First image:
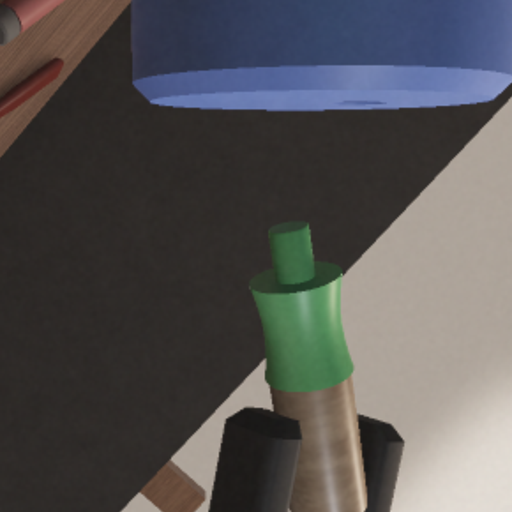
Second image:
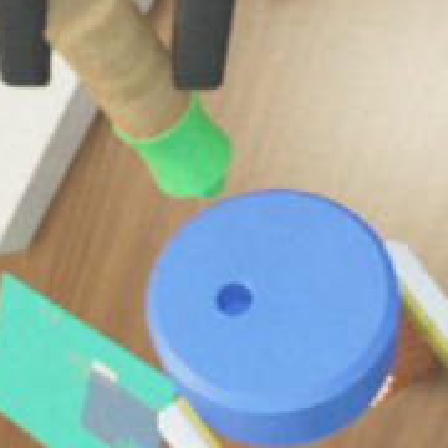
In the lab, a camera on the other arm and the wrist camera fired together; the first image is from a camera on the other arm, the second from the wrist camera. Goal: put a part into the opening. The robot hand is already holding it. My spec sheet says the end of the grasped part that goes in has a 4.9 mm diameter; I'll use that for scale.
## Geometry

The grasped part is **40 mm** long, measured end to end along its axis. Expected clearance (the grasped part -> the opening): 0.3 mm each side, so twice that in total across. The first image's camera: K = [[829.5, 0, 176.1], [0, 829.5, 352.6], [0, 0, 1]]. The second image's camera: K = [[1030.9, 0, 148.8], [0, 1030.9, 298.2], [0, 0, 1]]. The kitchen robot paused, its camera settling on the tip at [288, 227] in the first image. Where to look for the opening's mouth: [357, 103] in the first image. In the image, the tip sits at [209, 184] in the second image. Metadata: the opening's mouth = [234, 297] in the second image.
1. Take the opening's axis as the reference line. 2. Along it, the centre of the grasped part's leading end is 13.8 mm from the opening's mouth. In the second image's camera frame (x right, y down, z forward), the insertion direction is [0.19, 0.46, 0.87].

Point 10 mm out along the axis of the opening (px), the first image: [352, 200]
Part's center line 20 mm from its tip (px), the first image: [309, 376]
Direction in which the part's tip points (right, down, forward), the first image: [-0.19, -0.91, -0.38]
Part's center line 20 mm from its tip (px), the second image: [150, 102]
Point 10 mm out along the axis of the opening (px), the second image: [226, 265]
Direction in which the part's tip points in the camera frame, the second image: [0.42, 0.43, 0.80]
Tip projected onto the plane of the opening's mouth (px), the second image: [222, 233]
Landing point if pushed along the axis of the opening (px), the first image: [291, 108]
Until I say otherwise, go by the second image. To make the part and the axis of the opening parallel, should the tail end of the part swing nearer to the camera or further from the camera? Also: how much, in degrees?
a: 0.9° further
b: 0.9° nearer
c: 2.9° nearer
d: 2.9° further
c
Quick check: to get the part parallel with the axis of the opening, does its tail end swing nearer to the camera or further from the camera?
Nearer
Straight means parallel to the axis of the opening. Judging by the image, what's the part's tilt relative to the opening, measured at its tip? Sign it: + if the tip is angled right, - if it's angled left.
13.8°
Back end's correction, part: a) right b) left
a
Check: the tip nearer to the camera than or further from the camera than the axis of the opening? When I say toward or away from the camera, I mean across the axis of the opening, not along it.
Further
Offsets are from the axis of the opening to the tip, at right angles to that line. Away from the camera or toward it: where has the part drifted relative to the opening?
Away from it
